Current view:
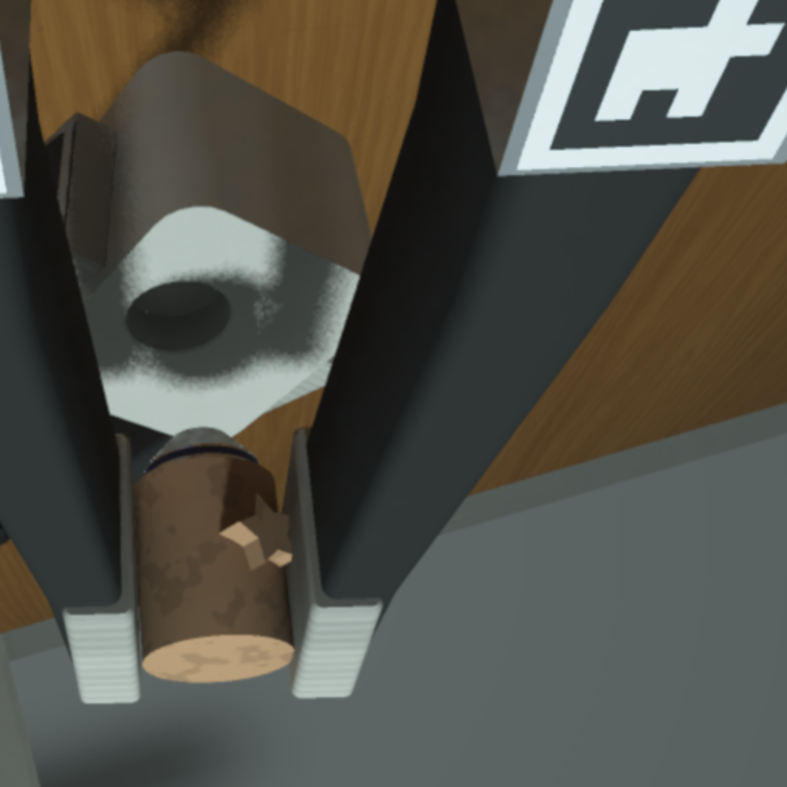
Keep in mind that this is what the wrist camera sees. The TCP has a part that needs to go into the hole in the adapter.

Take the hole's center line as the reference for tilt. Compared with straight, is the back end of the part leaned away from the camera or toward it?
Away from the camera

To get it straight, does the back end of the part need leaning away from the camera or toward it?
Toward the camera

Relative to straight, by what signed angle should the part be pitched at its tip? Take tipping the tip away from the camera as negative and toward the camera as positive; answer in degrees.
-6°

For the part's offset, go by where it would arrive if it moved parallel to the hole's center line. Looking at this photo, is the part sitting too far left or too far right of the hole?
It's sitting too far right.

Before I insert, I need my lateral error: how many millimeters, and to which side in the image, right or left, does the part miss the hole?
0.9 mm, right

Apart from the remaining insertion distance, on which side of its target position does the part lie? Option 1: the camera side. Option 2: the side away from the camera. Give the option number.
1

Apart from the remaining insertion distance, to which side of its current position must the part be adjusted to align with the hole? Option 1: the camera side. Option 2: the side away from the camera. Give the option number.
2
